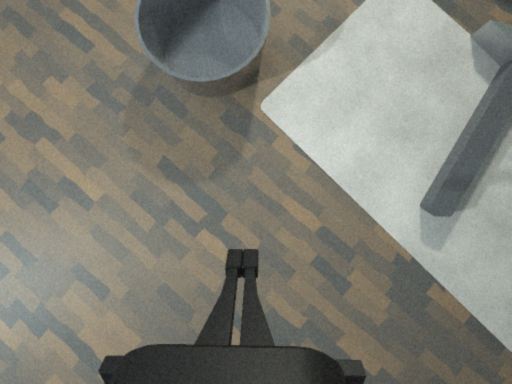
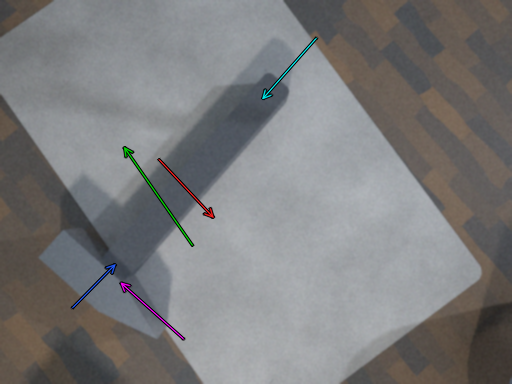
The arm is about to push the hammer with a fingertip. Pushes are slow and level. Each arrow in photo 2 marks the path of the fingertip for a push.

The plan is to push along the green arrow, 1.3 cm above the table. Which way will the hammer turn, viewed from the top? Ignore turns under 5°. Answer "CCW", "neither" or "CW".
CCW

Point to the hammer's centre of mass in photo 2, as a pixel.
(112, 266)
